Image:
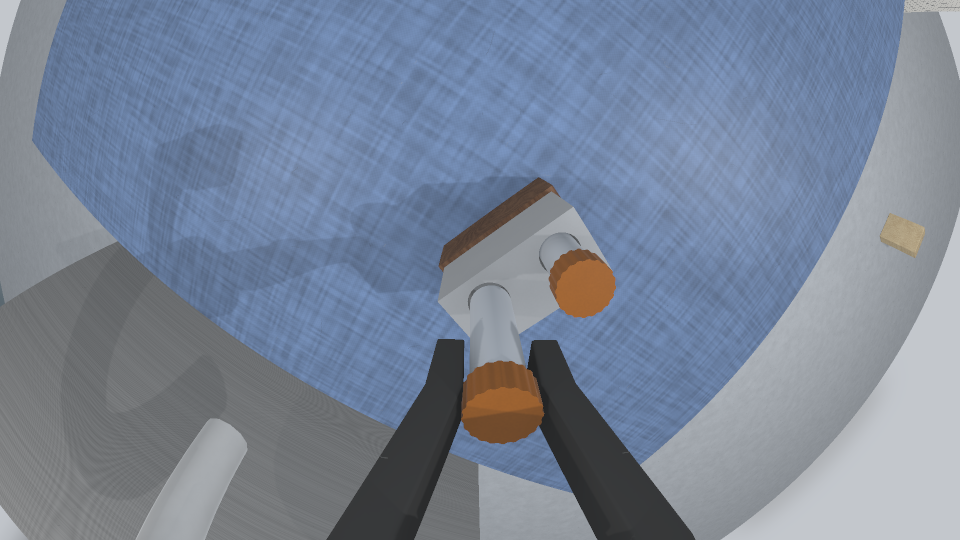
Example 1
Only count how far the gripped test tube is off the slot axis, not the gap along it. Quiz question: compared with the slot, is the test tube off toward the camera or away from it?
Toward it
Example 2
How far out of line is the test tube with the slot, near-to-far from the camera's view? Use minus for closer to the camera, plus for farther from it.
-3.7 mm
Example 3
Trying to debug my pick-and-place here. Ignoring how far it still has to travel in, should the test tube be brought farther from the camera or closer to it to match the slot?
Farther
